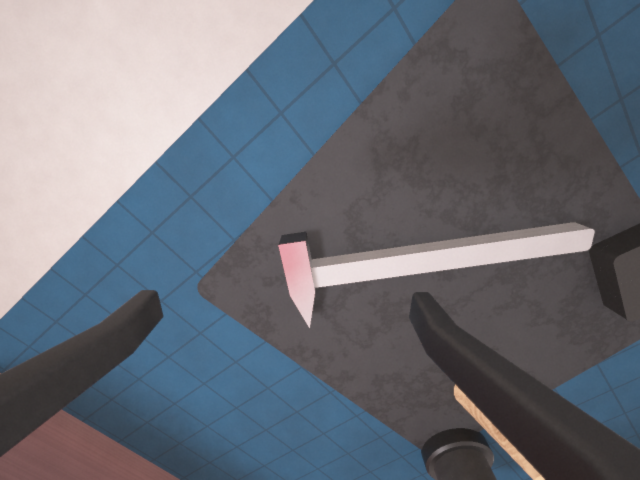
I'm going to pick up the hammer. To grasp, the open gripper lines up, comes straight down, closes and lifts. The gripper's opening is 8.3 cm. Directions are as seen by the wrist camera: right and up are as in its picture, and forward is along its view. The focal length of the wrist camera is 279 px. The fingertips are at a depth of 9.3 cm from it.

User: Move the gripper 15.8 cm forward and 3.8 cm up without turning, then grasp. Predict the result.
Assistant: The fingers miss it, and close on air.

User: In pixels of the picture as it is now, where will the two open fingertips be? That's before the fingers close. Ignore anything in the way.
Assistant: [261, 221] and [353, 222]

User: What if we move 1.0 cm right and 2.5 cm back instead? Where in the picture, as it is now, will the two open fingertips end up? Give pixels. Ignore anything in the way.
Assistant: [140, 329] and [484, 331]

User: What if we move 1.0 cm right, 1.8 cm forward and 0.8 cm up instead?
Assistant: [211, 274] and [420, 276]

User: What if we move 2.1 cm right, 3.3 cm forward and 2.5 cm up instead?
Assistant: [248, 232] and [432, 234]

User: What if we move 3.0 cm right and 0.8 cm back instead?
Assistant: [245, 310] and [516, 312]

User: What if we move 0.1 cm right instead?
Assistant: [164, 304] and [414, 306]

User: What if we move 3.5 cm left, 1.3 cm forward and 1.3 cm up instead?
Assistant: [87, 261] and [306, 263]
